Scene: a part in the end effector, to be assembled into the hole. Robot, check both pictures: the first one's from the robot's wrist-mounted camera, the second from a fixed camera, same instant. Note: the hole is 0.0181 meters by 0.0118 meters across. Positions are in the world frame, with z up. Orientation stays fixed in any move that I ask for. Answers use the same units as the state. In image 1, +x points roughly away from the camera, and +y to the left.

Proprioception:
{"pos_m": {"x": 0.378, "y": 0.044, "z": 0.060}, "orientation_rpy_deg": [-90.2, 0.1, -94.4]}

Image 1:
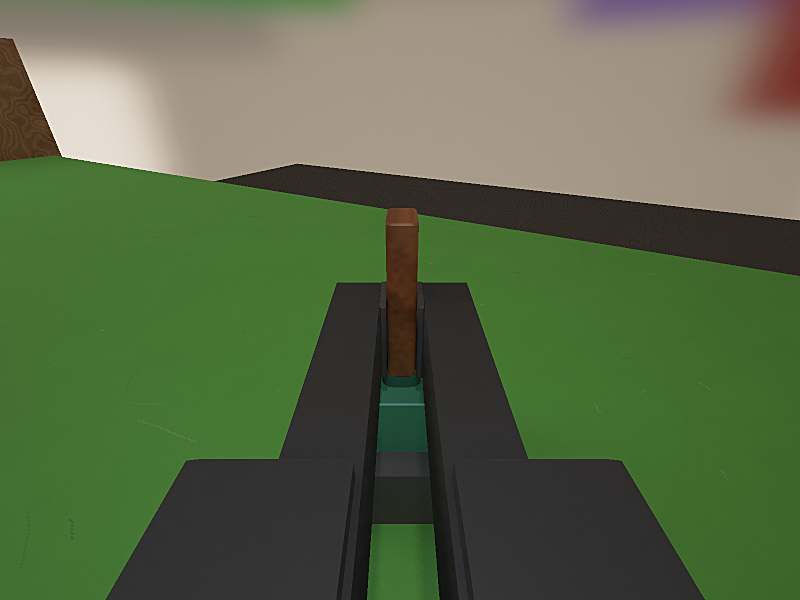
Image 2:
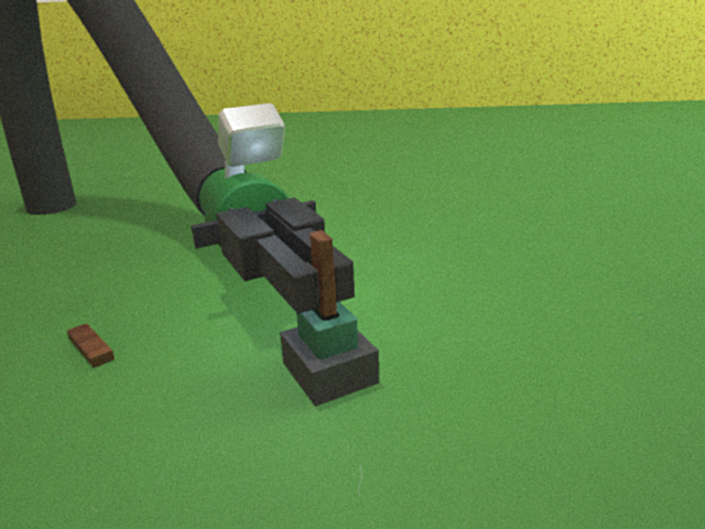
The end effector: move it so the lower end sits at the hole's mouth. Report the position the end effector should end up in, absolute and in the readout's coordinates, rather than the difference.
{"x": 0.378, "y": 0.044, "z": 0.058}
